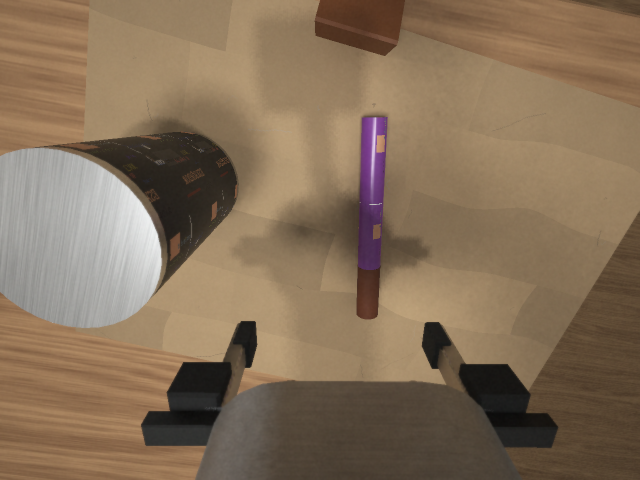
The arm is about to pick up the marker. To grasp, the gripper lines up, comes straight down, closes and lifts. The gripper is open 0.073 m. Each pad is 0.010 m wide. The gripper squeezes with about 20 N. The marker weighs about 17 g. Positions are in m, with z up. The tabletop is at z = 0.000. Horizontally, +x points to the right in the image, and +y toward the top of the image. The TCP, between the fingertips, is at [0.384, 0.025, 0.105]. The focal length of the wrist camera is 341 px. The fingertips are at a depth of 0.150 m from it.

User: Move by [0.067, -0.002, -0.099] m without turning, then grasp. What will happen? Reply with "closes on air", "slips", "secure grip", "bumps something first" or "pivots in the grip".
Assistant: bumps something first

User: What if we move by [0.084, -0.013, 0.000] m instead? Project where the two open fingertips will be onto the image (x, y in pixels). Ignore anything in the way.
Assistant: [445, 357] and [605, 358]

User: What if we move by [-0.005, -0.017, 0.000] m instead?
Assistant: [248, 365] and [408, 366]

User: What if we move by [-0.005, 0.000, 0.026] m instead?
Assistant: [230, 375] and [428, 376]

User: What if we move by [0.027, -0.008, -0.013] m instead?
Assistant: [319, 331] and [469, 332]
